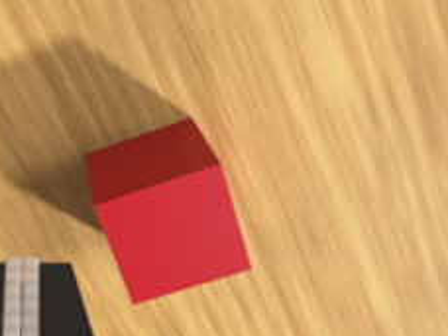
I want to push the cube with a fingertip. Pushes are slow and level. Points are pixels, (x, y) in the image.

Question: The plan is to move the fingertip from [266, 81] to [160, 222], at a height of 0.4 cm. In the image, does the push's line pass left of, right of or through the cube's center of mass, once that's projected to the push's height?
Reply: Right of it

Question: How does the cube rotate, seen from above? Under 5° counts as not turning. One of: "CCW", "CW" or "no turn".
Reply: CW
